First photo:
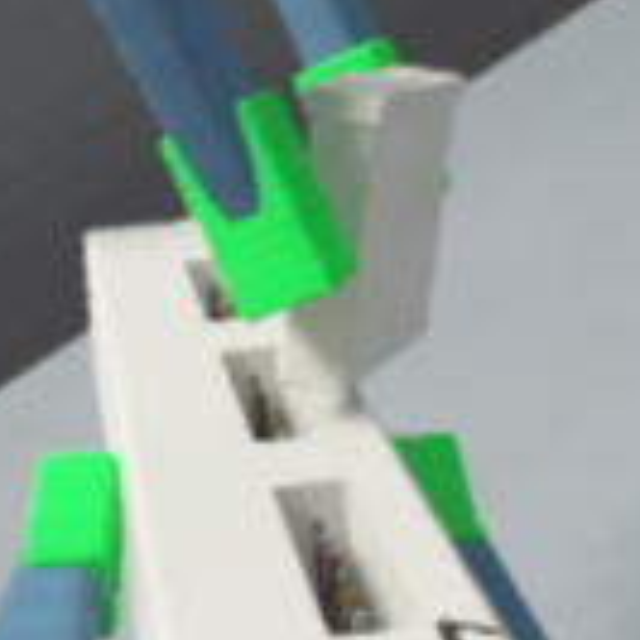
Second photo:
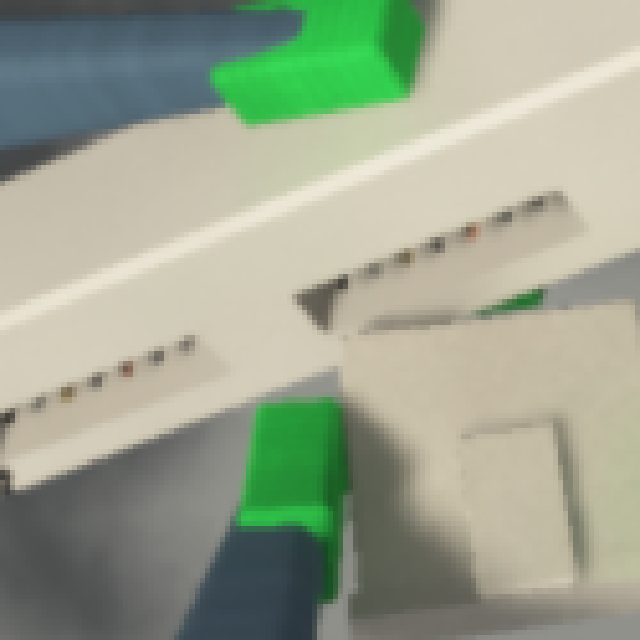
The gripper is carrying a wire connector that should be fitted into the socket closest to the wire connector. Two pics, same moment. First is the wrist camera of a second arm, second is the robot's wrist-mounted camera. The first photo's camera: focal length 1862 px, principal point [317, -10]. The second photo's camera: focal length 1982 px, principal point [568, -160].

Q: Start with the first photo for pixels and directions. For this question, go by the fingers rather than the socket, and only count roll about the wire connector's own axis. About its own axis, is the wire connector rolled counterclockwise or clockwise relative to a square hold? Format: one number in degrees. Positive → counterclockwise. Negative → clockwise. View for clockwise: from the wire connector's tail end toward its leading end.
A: -1

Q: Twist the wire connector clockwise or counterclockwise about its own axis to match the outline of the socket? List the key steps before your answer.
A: Across its leading end, its midline runs from [324, 350] to [389, 363]
Matched to the socket, that would run from [323, 354] to [390, 359]
So it's rolled about 28° clockwise
So: counterclockwise

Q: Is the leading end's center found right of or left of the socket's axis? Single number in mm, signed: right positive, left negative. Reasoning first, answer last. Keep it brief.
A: Leading end at [356, 357], socket at [269, 390]
Gap along the axis ≈ 1.8 mm
Pushed straight in, it lands at [358, 379]
Its miss has a component of 89.7 px right
Scale that way ≈ 12.44 px/mm
Offset = 89.7 / 12.44 = 7.2 mm
So: 7.2

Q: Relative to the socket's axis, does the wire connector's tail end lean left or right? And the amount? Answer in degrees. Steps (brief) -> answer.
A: Leading end at [356, 357]
20 mm back along its center line: [387, 112]
If it were straight, that would be at [342, 112]
The difference has a component of 45.5 px right
At about 12.53 px/mm, that's 45.5 / 12.53 = 3.6 mm
Its tail end leans asin(3.6 / 20) = 10° that way, so its leading end points left
So: 10 degrees right

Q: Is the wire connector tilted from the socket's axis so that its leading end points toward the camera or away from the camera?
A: toward

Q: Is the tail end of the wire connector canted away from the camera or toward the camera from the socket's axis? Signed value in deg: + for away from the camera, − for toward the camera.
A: 2

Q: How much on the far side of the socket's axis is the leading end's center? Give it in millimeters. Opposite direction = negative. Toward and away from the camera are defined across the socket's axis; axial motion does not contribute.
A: 1.3

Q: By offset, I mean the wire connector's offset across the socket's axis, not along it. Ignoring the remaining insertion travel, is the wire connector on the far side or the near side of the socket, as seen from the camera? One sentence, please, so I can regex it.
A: It is on the far side.

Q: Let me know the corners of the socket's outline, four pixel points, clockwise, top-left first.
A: [217, 351], [282, 344], [329, 435], [253, 444]

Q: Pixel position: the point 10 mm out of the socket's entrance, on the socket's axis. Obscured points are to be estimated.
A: [261, 267]

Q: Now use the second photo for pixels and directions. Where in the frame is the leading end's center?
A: [488, 333]

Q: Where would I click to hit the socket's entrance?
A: [439, 264]

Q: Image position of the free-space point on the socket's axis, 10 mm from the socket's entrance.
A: [440, 369]

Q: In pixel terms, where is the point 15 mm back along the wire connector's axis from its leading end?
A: [513, 512]

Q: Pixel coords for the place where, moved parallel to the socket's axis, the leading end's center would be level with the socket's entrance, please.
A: [487, 314]

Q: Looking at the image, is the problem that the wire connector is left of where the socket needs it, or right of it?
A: It's right of it.

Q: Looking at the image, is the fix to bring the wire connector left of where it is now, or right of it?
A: The fix is to bring it left.

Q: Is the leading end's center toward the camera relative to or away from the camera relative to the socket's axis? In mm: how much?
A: 6.3 mm away

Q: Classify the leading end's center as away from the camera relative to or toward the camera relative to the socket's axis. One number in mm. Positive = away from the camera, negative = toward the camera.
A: 6.3
